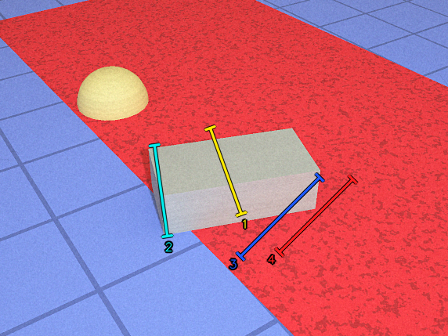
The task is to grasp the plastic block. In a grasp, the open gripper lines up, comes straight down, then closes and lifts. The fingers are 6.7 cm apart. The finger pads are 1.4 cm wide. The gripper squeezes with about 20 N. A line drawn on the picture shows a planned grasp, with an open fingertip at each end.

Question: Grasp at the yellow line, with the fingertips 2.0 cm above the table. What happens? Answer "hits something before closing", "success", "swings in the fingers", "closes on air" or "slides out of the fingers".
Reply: success
